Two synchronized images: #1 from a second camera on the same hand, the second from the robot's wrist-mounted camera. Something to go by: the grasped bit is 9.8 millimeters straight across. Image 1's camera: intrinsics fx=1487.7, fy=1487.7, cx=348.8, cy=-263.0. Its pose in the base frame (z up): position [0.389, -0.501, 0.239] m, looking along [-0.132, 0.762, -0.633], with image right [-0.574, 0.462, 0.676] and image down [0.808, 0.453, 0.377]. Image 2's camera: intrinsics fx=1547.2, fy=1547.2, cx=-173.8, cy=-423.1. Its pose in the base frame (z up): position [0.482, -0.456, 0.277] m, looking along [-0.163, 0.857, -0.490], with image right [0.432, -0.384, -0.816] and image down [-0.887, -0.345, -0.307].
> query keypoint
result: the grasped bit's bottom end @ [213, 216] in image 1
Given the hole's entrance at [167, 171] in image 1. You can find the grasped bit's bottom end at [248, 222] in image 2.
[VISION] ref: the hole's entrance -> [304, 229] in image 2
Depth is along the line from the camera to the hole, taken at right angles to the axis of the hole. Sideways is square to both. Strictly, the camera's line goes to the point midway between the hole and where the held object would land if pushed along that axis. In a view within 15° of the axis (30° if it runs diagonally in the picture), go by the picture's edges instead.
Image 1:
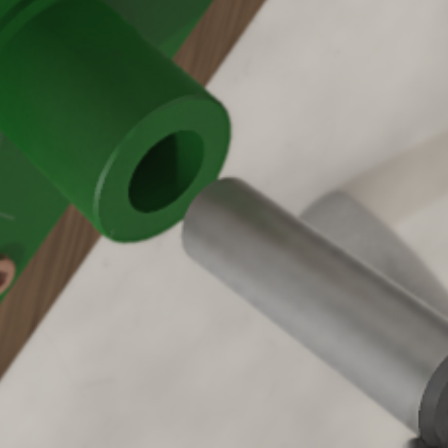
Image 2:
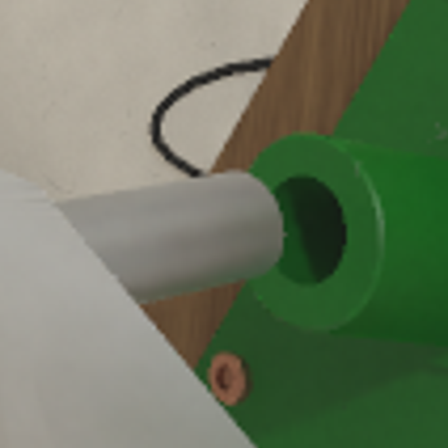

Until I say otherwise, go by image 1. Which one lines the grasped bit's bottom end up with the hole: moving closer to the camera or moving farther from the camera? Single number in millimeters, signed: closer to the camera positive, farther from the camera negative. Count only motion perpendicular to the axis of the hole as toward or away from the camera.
-0.2
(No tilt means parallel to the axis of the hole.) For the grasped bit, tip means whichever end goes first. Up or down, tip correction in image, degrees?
Up 5°
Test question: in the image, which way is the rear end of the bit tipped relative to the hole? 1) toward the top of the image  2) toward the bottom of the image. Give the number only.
1
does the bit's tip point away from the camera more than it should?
yes
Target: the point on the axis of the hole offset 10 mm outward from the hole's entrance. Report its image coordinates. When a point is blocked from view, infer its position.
[223, 224]
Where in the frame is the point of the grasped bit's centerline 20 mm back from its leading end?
[333, 303]
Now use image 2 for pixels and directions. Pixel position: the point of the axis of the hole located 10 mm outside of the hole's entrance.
[237, 219]
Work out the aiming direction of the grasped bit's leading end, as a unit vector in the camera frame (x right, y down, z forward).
[0.78, 0.13, 0.61]
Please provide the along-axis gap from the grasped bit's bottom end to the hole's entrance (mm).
8.6
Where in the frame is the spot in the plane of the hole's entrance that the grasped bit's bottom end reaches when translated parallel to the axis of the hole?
[305, 230]
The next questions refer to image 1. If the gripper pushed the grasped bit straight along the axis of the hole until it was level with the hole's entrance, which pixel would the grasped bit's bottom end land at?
[165, 171]
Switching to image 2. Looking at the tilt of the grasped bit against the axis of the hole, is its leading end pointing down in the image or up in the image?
Up
